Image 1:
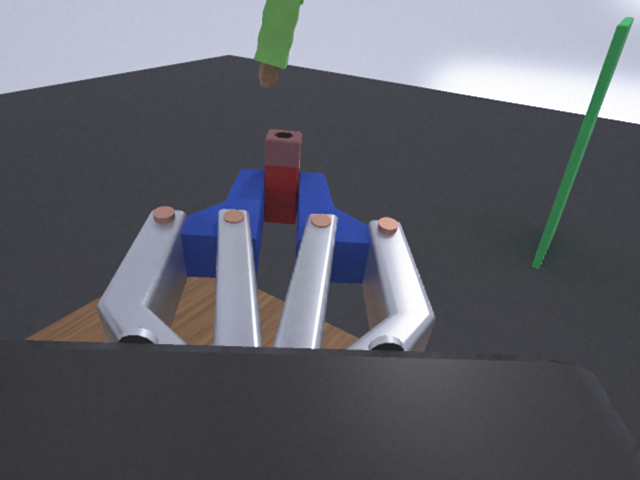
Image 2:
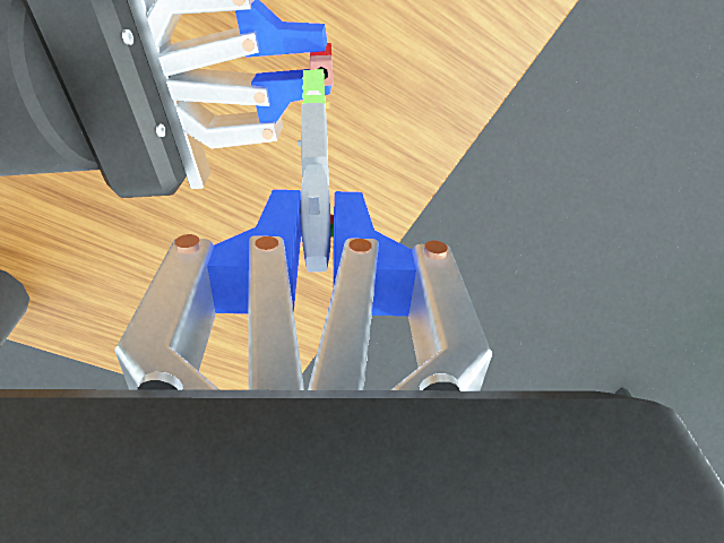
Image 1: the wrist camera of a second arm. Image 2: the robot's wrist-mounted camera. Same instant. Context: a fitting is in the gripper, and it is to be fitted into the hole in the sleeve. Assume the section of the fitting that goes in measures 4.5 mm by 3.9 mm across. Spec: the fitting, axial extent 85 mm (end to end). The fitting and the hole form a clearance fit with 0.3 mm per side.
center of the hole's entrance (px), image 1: (284, 135)
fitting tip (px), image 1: (265, 86)
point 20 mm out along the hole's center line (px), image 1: (287, 51)
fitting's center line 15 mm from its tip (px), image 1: (280, 18)
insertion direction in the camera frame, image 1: [-0.08, 0.84, 0.54]
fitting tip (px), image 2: (313, 71)
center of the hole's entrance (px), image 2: (321, 73)
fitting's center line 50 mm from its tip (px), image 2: (315, 165)
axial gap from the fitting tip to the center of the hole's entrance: 12 mm
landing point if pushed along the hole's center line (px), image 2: (314, 60)
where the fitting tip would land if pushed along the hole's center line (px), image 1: (265, 136)
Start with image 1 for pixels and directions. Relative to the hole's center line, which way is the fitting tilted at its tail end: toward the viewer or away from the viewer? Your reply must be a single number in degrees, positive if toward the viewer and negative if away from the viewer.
1
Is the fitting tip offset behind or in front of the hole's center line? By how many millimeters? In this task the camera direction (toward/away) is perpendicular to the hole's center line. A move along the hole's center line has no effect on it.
in front, 2 mm
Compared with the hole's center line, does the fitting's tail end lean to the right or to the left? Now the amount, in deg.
right, 11°
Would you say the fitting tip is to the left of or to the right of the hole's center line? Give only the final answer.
left
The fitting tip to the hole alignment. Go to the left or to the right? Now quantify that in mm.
right, 5 mm
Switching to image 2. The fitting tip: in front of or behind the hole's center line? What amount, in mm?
in front, 4 mm
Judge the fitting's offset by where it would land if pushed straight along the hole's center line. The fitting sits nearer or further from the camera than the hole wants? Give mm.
Nearer, 4 mm.
